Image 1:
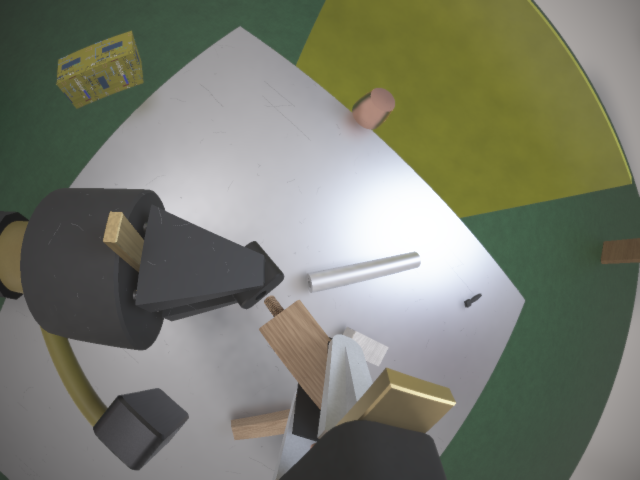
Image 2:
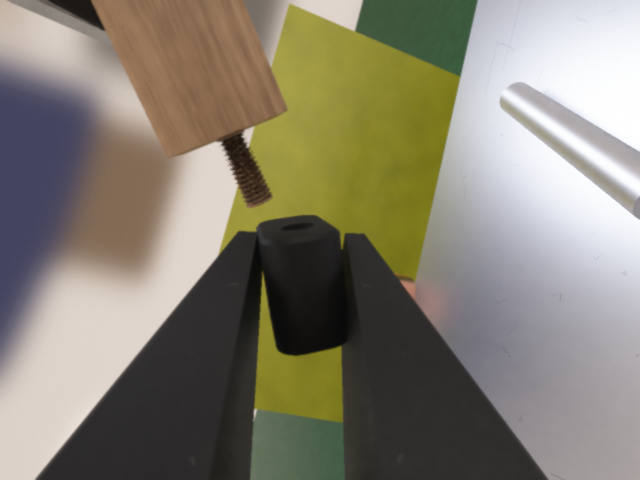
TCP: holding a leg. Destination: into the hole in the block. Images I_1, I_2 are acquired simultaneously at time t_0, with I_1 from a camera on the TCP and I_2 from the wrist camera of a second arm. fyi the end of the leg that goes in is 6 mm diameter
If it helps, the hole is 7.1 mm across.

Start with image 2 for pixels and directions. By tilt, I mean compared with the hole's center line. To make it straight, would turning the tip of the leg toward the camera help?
Yes
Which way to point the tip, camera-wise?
Toward the camera.
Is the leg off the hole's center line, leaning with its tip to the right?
yes
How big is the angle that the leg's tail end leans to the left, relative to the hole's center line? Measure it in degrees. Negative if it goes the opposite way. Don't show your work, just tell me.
+15
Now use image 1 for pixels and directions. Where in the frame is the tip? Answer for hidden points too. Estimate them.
[268, 299]
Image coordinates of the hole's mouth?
[261, 295]
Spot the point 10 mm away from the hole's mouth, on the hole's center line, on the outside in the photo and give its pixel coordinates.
[273, 310]
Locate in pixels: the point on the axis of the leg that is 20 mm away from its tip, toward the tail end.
[292, 331]
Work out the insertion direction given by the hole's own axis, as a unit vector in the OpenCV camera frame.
[-0.67, -0.70, 0.26]
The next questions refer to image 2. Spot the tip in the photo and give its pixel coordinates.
[260, 202]
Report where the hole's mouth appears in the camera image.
[297, 226]
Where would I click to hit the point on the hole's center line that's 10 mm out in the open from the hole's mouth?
[291, 177]
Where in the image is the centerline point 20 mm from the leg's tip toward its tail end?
[216, 104]
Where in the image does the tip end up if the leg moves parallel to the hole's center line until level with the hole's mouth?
[264, 230]
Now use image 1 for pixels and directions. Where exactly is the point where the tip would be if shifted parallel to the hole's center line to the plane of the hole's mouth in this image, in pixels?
[261, 290]
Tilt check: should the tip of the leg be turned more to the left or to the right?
left
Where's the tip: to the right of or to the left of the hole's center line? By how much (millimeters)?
right, 1.7 mm
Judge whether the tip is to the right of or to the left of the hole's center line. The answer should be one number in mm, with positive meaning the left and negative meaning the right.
-1.7
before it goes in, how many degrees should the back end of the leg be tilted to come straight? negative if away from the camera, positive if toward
-16°
